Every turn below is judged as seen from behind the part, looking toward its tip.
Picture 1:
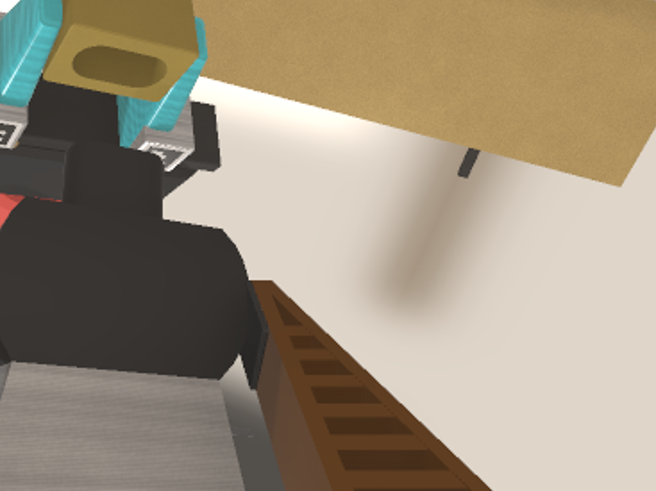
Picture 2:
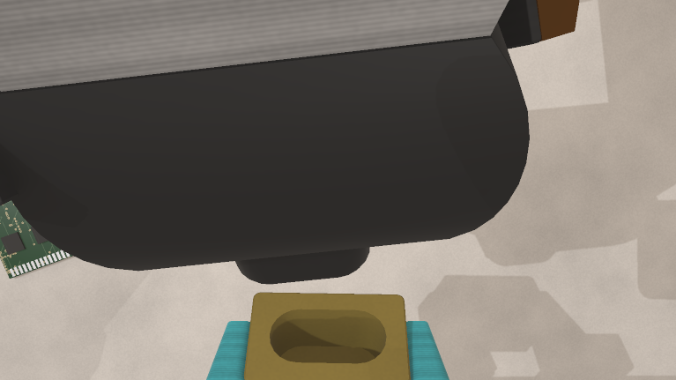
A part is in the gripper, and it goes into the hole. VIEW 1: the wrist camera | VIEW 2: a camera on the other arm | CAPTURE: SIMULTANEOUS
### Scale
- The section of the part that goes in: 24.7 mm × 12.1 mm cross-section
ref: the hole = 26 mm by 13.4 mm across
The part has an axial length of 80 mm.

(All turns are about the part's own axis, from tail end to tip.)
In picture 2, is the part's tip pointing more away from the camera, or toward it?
away
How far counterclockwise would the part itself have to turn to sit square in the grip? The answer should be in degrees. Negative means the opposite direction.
+17.8
